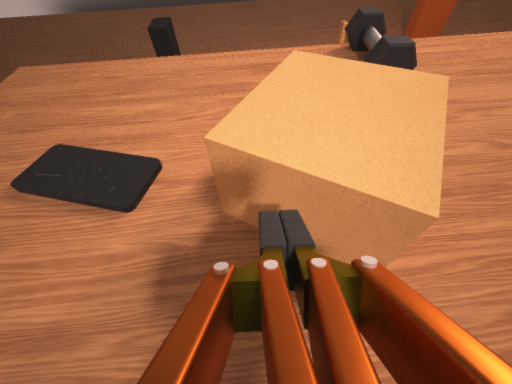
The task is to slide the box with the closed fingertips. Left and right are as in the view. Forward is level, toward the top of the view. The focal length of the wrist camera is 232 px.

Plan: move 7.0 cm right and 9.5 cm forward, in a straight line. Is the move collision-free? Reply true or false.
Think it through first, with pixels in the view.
Path of the gripper's tip: [278, 228] to [361, 119]
Height above the table: 7.3 cm to 7.3 cm
After 2.2 cm, a finger hits the box at [317, 183].
Answer: false

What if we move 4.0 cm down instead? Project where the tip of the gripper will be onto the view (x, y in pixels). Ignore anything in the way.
[276, 258]

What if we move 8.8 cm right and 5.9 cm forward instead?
[403, 150]

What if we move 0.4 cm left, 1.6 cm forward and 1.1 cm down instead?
[270, 214]

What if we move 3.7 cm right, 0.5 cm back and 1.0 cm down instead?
[345, 245]

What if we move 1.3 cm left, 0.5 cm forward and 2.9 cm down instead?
[256, 245]

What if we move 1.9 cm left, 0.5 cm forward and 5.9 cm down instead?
[248, 263]

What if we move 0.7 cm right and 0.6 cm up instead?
[291, 222]
